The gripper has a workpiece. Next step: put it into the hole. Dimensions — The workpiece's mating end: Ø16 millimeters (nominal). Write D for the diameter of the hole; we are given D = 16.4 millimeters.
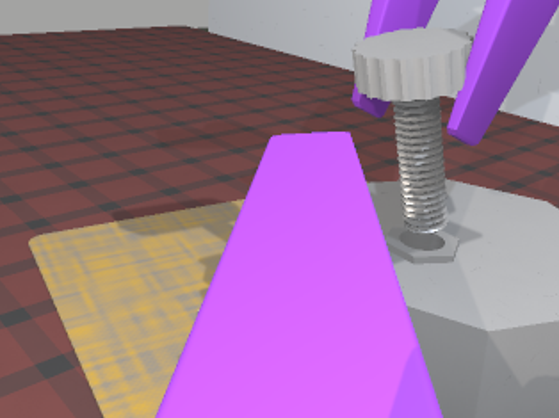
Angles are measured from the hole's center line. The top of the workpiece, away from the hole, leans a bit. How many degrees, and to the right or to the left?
10° to the left
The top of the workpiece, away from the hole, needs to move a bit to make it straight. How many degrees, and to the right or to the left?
10° to the right
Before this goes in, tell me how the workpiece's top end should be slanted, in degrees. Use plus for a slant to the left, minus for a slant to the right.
-10°
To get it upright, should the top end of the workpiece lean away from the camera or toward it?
away
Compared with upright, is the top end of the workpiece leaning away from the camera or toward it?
toward
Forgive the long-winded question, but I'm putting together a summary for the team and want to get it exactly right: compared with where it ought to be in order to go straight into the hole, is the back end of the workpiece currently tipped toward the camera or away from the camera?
Toward
